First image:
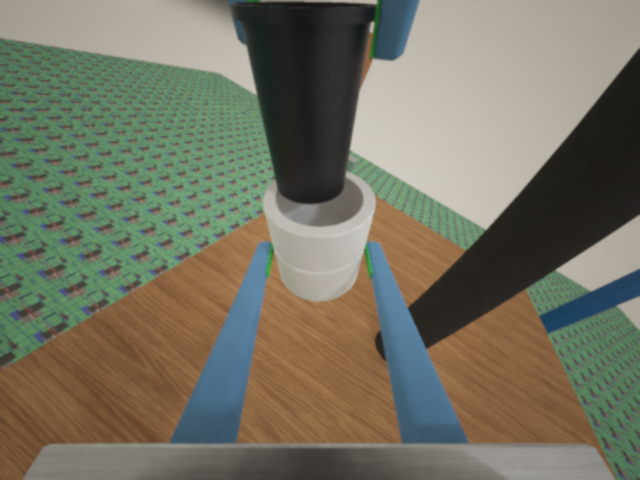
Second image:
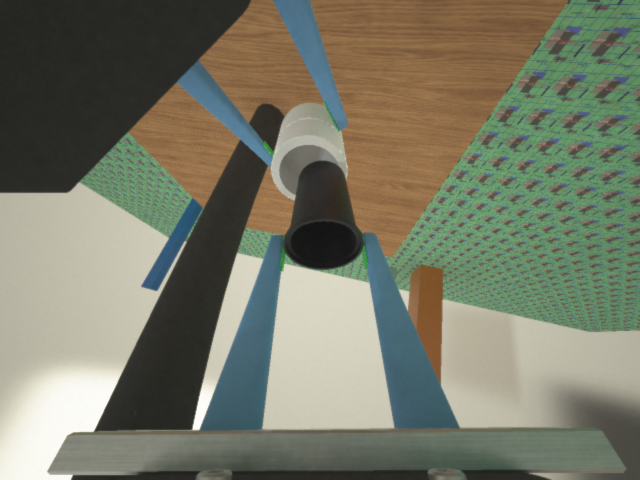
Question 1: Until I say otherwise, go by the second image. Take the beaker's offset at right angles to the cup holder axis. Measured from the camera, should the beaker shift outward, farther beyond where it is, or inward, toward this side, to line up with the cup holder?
Inward
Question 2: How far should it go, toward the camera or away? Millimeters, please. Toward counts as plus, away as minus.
+4 mm
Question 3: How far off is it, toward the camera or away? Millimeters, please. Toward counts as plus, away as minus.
-4 mm
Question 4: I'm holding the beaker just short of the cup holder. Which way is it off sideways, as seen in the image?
Right.
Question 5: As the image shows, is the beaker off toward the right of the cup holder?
Yes
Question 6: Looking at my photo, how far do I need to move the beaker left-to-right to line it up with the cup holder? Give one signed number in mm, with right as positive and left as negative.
-6 mm
